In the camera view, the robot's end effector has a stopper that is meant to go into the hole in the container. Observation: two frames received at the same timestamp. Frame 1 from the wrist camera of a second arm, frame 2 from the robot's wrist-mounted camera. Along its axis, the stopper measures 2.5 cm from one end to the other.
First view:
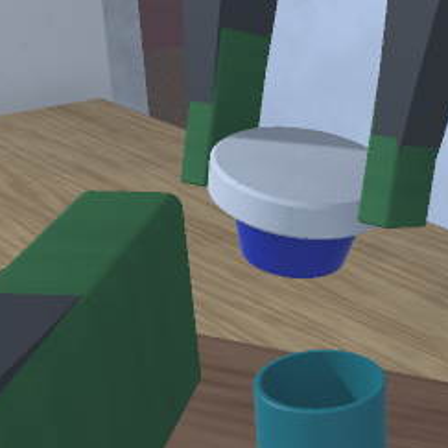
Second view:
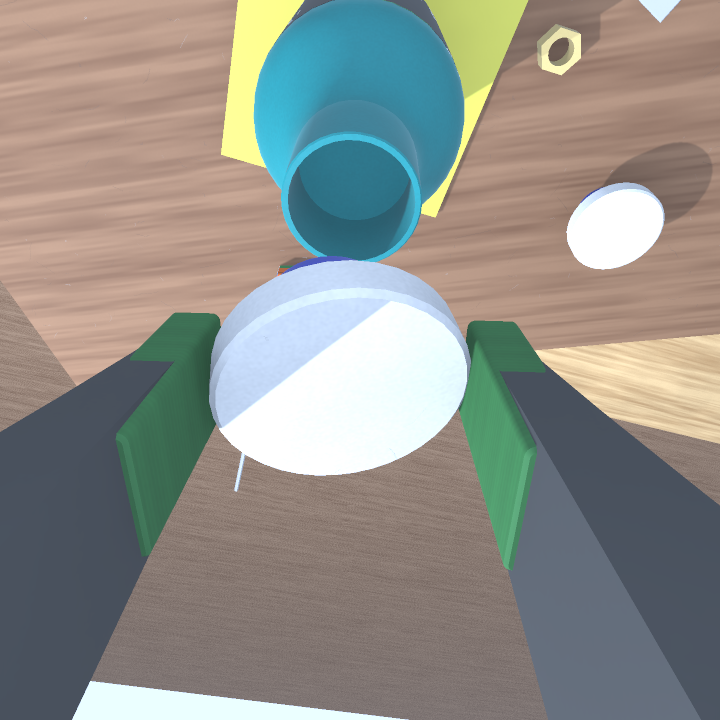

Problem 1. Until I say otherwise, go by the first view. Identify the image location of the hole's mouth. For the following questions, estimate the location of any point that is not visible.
(320, 378)
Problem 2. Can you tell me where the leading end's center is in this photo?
(293, 251)
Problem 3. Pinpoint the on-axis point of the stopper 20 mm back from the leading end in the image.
(302, 180)
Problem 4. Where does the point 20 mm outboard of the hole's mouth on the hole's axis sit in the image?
(317, 311)
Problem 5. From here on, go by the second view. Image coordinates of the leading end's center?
(327, 312)
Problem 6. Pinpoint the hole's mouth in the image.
(351, 205)
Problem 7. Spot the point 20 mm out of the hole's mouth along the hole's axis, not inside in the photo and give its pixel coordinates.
(347, 245)
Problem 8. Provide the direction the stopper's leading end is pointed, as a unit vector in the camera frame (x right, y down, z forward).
[-0.16, -0.68, 0.72]
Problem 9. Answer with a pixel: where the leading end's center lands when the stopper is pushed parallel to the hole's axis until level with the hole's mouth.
(338, 223)
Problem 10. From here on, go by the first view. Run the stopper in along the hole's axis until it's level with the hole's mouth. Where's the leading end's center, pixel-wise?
(299, 383)
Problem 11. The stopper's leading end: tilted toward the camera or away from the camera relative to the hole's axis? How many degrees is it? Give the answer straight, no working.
away, 7°
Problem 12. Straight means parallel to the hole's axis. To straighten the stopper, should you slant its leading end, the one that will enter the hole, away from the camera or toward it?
toward
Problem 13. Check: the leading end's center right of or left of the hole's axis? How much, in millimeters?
left, 5.6 mm
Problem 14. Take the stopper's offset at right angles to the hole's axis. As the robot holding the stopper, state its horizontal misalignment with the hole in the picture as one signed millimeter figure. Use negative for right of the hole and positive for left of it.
+5.6 mm
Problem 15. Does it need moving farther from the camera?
Yes.
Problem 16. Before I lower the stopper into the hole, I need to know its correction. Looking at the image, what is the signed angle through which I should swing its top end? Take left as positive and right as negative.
8°
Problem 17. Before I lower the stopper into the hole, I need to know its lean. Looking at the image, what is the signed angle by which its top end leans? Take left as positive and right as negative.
-8°
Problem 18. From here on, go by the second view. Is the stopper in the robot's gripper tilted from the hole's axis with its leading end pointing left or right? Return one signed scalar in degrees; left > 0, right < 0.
11
